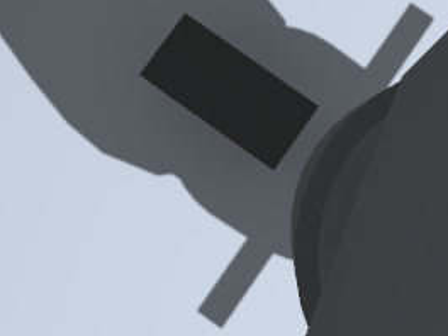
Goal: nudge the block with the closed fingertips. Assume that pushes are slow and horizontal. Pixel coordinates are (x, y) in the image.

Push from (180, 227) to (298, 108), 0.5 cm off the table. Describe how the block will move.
It slides, and turns counterclockwise by about 55° (seen from above).
